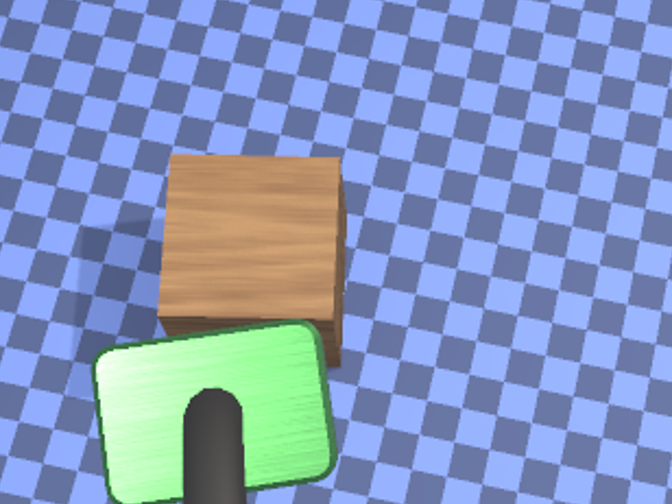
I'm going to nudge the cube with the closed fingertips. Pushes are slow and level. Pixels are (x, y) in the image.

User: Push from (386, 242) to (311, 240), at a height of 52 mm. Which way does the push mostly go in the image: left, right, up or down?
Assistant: left

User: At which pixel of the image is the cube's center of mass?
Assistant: (257, 263)

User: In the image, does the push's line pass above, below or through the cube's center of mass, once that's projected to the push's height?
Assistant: Through it

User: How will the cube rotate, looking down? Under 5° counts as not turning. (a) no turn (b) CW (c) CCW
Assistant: a
